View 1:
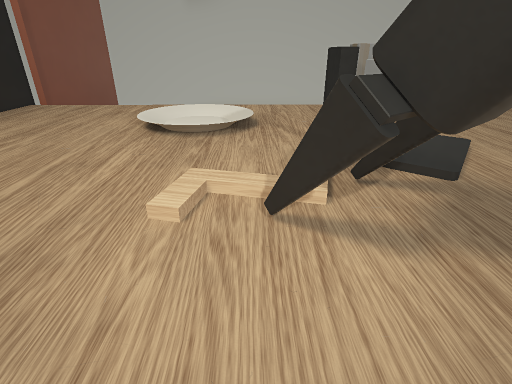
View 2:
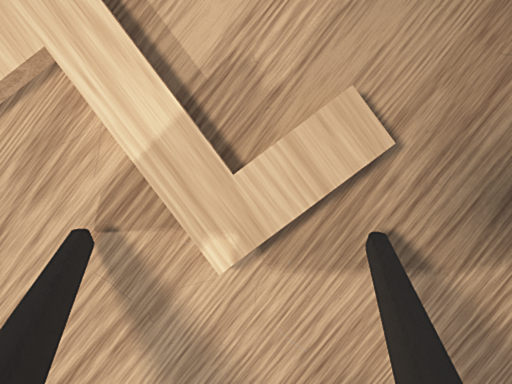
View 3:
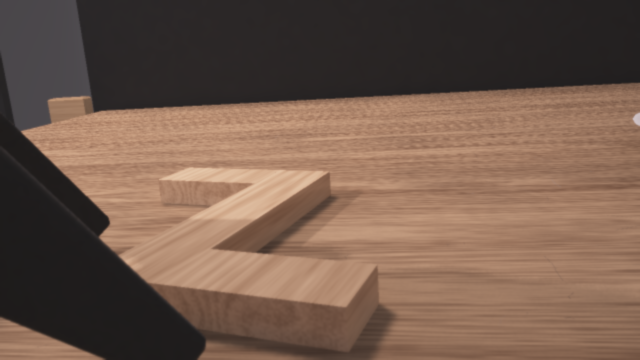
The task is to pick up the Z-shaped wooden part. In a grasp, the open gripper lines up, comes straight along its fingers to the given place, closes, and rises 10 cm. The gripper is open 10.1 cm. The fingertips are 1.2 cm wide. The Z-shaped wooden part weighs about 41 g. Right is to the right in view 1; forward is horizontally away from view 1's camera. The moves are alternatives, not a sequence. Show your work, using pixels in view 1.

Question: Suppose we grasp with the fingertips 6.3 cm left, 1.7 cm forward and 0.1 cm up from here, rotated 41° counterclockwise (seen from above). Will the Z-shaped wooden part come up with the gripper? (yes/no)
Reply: Open fingertips: (227, 207) and (252, 162)
Their height above the table: 0.9 cm
Way in: clear.
The fingers overlap it by 0.8 cm from their tips.
Width at the pads: 2.5 cm
Once gripped, the pads press on it head-on.
Weight: about 41 g
Center of mass: (252, 184)
The pads can hold that.
Answer: yes

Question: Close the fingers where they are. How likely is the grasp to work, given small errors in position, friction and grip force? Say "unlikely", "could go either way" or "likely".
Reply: Open fingertips: (272, 207) and (352, 175)
Their height above the table: 0.8 cm
Way in: clear.
The fingers overlap it by 0.9 cm from their tips.
They only catch its edge, so the first finger pushes it aside.
Answer: unlikely
